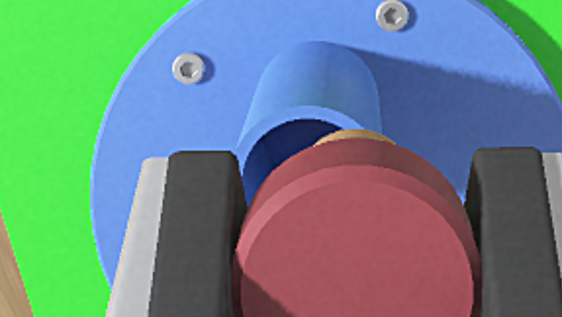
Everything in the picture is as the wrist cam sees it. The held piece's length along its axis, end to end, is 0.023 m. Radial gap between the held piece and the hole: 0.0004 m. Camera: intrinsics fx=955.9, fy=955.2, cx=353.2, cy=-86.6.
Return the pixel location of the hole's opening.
(307, 182)
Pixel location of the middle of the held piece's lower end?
(355, 186)
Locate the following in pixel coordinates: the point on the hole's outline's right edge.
(373, 185)
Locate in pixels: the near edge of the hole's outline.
(311, 118)
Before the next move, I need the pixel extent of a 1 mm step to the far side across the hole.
7.9
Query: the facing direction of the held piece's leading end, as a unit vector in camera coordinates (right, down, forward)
[0.00, -0.10, 0.99]
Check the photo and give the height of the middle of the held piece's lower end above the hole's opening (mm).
14.0
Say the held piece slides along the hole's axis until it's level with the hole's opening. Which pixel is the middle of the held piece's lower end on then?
(355, 142)
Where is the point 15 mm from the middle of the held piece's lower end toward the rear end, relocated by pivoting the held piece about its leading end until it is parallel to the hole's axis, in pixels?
(356, 249)
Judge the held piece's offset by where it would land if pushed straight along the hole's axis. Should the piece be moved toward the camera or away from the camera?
away from the camera
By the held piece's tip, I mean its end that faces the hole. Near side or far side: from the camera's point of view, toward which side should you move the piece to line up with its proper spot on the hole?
Far side
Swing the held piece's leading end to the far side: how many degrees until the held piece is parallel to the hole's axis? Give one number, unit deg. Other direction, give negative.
0.0
